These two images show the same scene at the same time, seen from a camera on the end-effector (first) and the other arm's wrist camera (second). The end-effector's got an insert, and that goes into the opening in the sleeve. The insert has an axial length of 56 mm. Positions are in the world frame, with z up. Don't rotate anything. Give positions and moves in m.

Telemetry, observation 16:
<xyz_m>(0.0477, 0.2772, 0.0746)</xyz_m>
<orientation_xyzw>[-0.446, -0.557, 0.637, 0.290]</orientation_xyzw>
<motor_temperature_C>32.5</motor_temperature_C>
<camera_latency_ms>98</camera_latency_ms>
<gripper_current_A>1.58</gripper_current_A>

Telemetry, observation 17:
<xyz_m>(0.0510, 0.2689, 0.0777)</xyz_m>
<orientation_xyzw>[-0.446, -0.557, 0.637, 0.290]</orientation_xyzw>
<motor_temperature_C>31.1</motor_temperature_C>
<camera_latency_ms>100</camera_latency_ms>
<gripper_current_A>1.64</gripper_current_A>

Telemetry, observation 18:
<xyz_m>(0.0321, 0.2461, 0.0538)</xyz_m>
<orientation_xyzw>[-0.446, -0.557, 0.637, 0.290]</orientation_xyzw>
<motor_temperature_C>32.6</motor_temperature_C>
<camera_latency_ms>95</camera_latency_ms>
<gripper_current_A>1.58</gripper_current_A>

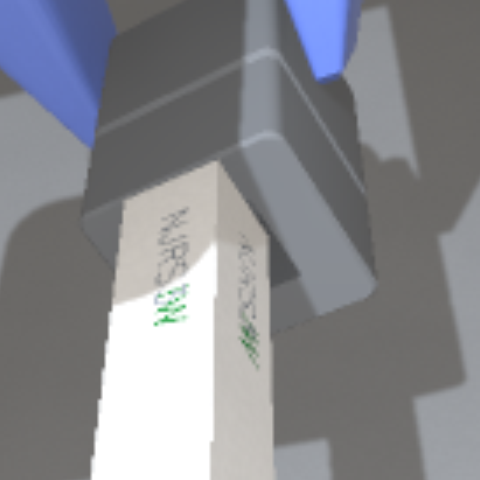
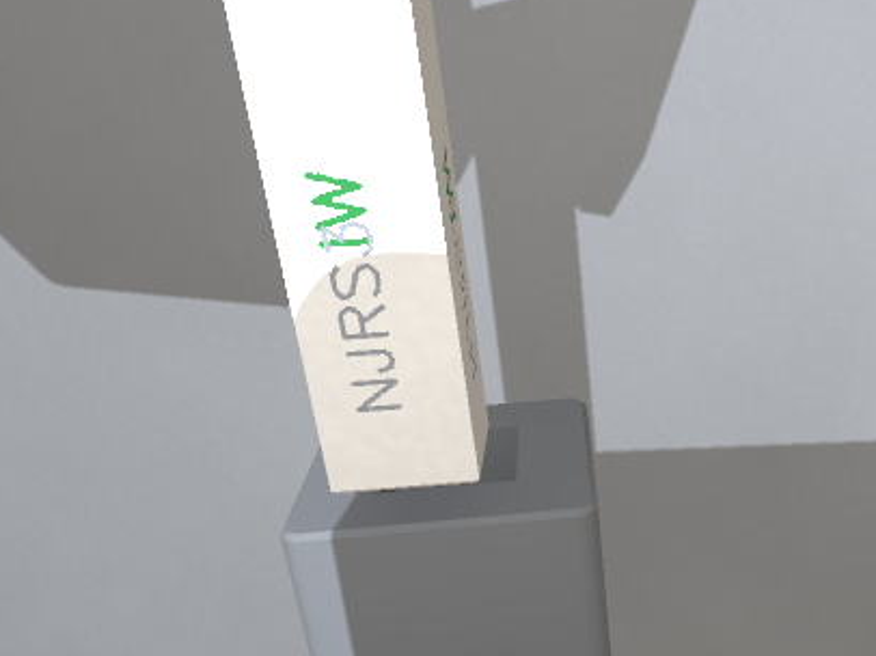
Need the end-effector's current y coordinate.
0.2461 m
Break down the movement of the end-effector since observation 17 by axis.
(-0.0189, -0.0228, -0.0239)
